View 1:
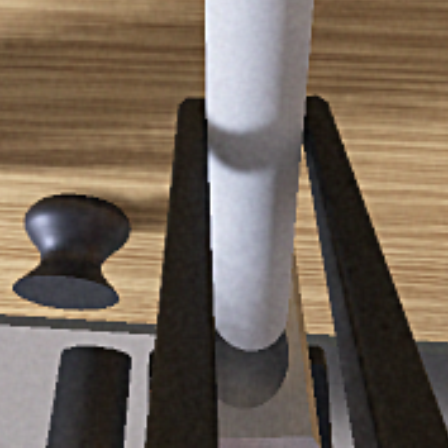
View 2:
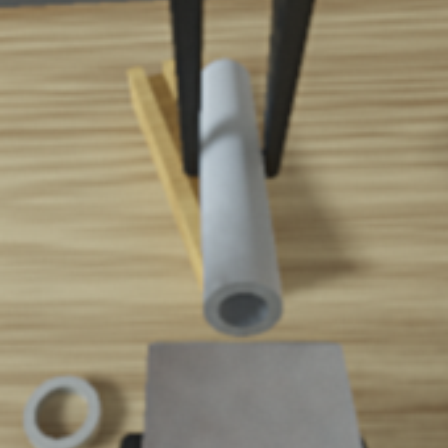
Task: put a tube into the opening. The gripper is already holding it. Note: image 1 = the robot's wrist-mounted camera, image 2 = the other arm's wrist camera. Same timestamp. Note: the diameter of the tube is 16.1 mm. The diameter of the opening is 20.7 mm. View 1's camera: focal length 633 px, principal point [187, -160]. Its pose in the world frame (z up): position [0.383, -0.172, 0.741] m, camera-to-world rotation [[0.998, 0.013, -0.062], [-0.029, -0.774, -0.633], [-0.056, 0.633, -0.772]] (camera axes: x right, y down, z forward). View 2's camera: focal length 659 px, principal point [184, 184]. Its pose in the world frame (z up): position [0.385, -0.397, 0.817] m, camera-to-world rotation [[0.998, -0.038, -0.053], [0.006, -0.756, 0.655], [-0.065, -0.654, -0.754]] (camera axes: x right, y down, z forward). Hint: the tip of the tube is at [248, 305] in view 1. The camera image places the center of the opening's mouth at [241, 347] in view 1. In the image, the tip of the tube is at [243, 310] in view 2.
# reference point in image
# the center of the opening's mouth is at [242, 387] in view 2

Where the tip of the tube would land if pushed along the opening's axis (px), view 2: [249, 392]
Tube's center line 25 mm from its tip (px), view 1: [251, 230]
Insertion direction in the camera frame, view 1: [0.04, 0.83, 0.55]
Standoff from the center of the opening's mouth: 17.9 mm
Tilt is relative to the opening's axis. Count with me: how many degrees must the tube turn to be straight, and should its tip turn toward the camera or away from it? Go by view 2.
7 degrees, away from the camera.
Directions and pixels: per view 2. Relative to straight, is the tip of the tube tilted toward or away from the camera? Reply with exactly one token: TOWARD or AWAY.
TOWARD
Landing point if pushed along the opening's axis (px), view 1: [247, 339]
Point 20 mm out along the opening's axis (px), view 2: [236, 297]
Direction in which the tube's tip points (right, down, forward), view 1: [0.02, 0.89, 0.45]
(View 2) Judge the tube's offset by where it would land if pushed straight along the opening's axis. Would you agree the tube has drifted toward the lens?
No
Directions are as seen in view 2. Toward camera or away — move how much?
1.7 mm toward the camera.
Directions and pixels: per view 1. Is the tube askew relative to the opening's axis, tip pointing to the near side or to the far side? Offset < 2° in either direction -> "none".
Near side
